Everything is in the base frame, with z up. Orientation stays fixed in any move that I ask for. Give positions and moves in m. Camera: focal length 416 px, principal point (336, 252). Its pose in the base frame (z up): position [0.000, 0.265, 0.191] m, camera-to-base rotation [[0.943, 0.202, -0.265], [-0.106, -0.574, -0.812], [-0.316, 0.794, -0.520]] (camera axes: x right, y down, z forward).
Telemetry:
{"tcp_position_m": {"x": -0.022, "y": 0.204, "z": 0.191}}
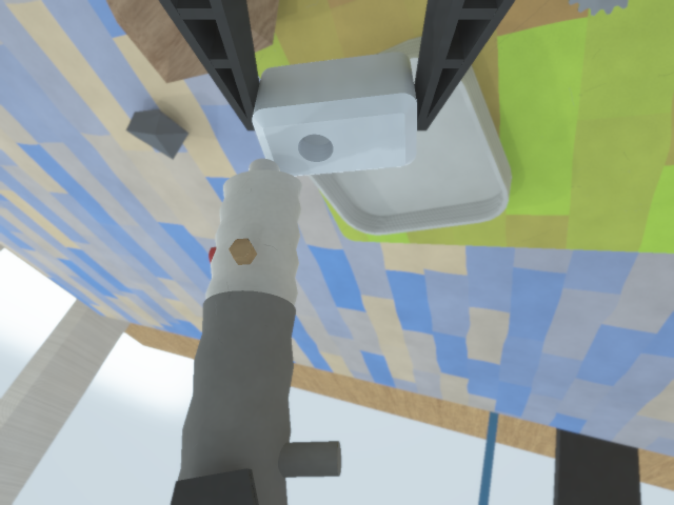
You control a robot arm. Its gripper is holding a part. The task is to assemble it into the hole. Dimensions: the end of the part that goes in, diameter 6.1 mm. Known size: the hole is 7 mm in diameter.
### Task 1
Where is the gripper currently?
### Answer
{"x": -0.022, "y": 0.204, "z": 0.191}

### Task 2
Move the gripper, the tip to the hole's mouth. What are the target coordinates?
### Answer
{"x": -0.012, "y": 0.207, "z": 0.186}
